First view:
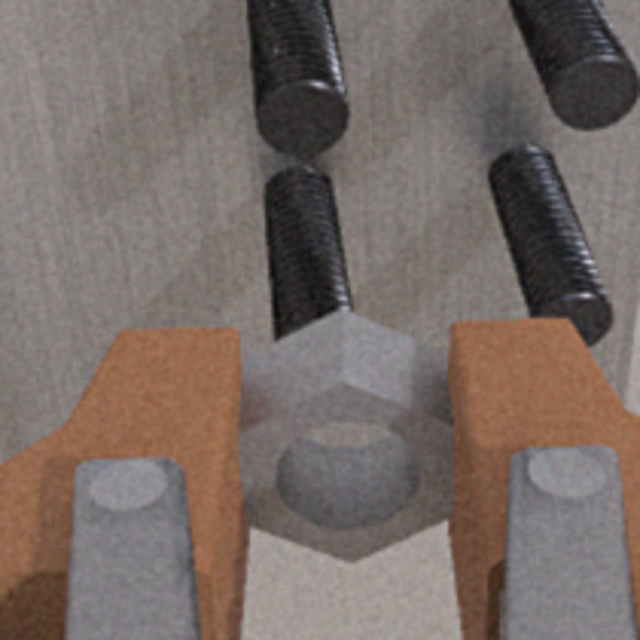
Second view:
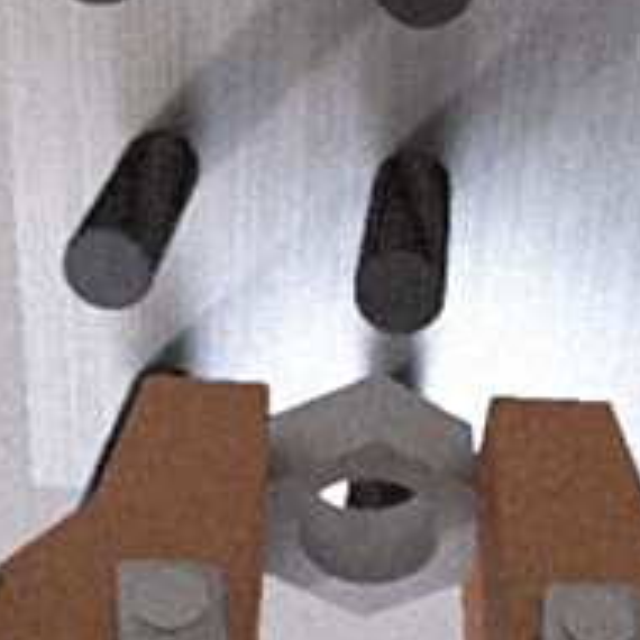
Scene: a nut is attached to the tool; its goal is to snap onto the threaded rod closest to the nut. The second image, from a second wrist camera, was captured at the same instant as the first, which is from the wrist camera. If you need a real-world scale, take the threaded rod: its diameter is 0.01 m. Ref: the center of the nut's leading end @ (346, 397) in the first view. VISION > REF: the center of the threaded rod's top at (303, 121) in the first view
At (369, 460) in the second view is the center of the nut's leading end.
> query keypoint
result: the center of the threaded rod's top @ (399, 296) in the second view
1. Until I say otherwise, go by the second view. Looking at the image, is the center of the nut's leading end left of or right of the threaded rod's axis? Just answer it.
Left

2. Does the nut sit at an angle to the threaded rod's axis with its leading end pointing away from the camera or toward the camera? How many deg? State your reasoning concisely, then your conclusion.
If it were straight, the nut would be seen about 35° from end-on
It's seen about 41° from end-on
Its rear end leans 41 - 35 = 6° away from the camera, so its leading end points toward the camera
Answer: Toward, 6 degrees

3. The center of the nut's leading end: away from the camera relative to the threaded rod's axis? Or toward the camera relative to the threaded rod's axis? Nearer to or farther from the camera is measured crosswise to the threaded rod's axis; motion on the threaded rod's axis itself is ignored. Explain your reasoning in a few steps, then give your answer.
The second view: leading end at (369, 460), threaded rod at (399, 296)
The first view: leading end at (346, 397), threaded rod at (303, 121)
Let g be the gap along the axis, d the offset away from the second view's camera, and s the offset to the right in the second view
s ≈ -0.9 mm
In the second view it looks 13.5 mm out along the axis: 0.47 g + 0.88 d + 0.01 s = 13.5
In the first view it looks 22.5 mm out along the axis: 0.6 g - 0.8 d - 0.08 s = 22.5
Solving: g = 33.8 mm, d = -2.7 mm
Answer: Toward

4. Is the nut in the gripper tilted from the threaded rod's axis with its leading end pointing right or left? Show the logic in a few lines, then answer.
Leading end at (369, 460)
10 mm back along its center line: (370, 547)
If it were straight, that would be at (359, 536)
The difference has a component of 12.0 px right
At about 13.33 px/mm, that's 12.0 / 13.33 = 0.9 mm
Its rear end leans asin(0.9 / 10) = 5° that way, so its leading end points left
Answer: Left
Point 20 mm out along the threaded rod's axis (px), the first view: (320, 255)
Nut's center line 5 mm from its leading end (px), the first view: (347, 442)
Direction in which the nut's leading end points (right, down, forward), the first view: [-0.02, -0.45, 0.89]
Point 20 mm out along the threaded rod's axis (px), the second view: (386, 400)
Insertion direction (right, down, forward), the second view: [0.09, -0.47, 0.88]
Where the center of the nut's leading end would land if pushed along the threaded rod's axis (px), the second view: (393, 271)
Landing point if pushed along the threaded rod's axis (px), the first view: (311, 143)
